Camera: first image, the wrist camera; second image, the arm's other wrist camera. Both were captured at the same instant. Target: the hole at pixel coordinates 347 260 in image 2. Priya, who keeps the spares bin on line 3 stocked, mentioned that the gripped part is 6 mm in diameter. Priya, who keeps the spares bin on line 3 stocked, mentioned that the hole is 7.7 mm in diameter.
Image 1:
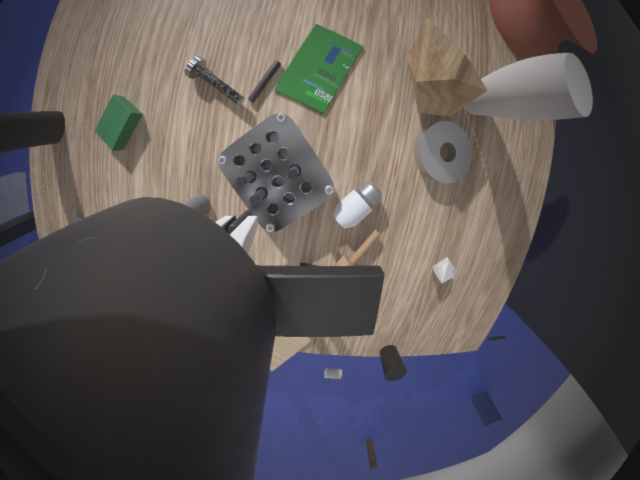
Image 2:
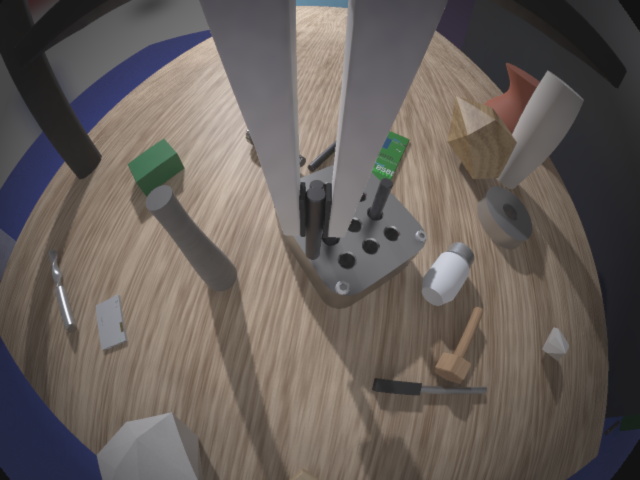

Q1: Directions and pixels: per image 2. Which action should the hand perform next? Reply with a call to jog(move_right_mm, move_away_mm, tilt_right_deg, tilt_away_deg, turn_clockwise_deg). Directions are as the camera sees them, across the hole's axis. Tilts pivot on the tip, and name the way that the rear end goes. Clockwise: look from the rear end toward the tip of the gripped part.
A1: jog(15.4, 3.7, 0, -1, 0)
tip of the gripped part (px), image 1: (248, 213)
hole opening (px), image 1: (273, 209)
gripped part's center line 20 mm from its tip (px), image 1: (241, 221)
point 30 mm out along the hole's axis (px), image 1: (265, 221)
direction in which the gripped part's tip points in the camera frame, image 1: [-0.01, -0.32, 0.95]
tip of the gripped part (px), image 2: (312, 253)
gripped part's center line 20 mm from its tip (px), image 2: (314, 227)
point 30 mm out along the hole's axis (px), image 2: (359, 224)
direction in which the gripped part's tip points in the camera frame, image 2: [-0.02, 0.52, 0.86]
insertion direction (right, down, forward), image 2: [-0.01, 0.50, 0.87]
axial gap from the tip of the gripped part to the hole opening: 7.6 mm
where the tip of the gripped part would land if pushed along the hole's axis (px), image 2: (312, 261)
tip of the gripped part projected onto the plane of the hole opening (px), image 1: (251, 210)

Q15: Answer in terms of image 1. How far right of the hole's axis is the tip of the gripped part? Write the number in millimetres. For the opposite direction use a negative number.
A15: -15.8

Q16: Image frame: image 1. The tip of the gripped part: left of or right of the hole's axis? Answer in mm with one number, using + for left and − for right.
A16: 15.8
